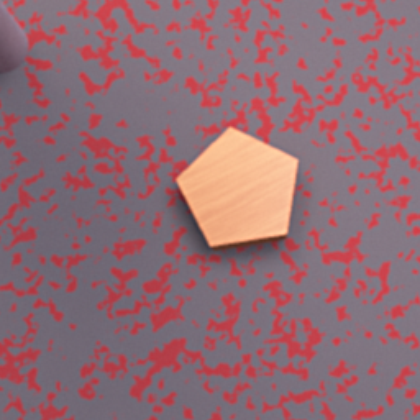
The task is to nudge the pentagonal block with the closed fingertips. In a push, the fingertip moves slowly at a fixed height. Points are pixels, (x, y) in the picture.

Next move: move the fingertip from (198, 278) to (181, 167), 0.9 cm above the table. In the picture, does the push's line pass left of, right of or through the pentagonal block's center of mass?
Left of it

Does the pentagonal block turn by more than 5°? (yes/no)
yes
